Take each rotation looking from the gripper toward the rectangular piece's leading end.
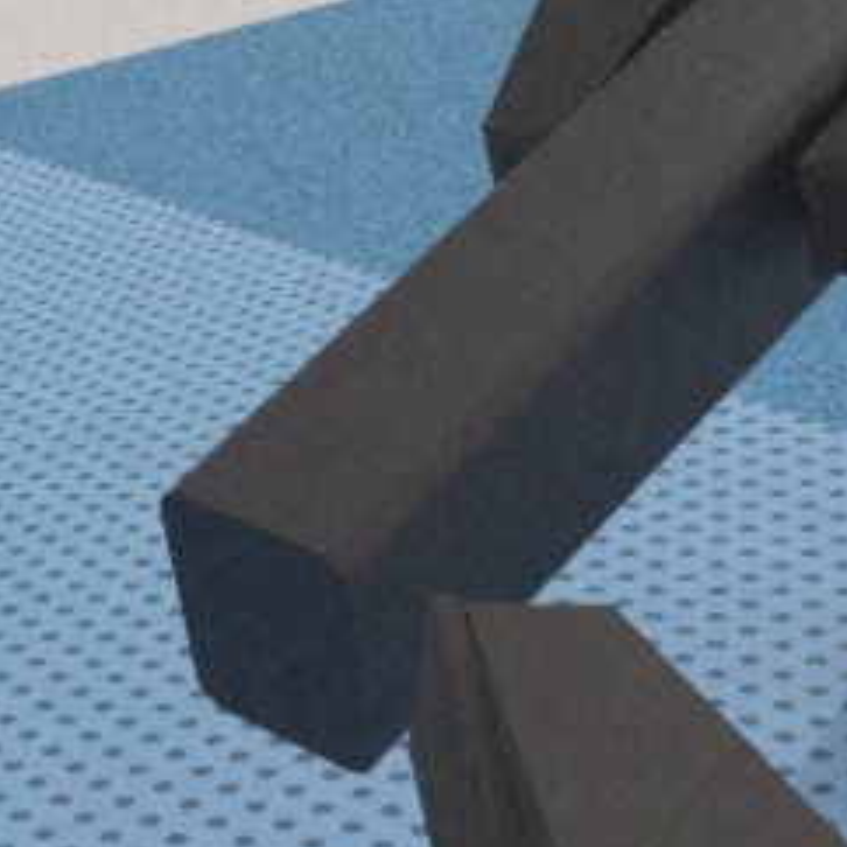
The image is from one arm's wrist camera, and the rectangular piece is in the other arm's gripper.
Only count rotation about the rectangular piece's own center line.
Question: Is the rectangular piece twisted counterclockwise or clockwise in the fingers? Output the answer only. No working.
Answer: counterclockwise

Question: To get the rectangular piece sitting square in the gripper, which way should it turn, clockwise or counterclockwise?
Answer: clockwise
